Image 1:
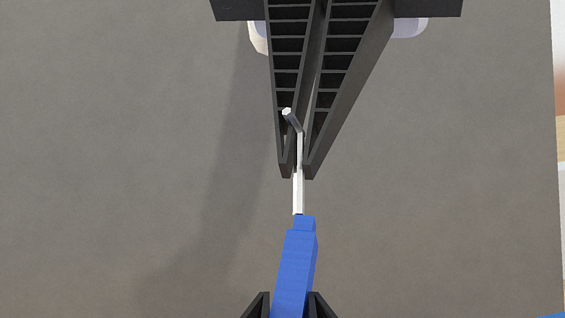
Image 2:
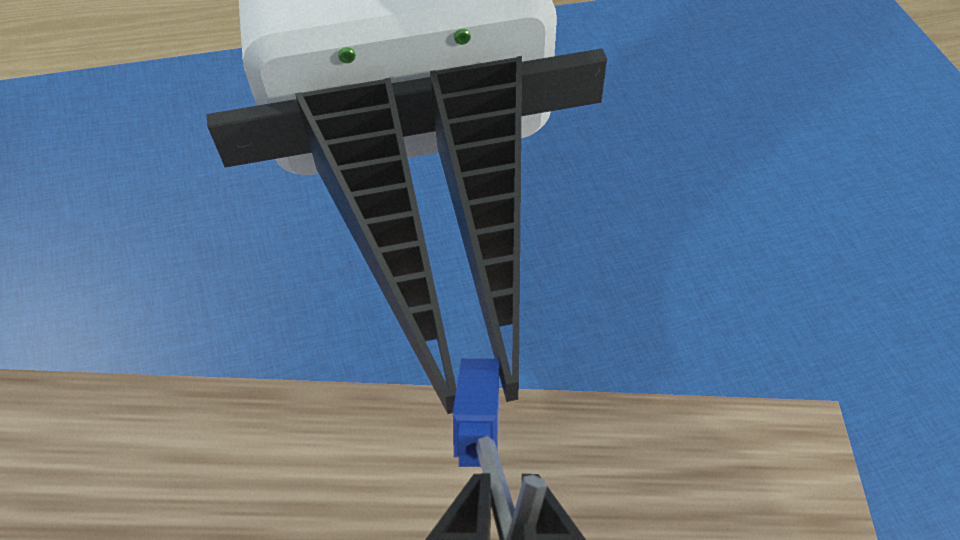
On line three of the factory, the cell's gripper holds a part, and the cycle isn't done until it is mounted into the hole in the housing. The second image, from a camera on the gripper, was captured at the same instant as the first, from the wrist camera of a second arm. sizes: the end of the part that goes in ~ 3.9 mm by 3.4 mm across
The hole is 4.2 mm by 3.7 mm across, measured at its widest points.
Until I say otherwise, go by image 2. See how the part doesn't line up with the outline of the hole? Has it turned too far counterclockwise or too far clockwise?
clockwise

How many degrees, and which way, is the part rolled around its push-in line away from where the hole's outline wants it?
14° clockwise.

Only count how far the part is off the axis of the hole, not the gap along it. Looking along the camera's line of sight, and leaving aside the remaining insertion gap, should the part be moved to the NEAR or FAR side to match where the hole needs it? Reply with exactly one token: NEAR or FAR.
FAR

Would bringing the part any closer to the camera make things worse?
Yes

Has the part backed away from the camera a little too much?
No

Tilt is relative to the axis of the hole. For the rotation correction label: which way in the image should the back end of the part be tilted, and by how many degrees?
Left, 9°

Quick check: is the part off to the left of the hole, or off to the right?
It's off to the right.

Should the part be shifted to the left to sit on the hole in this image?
Yes
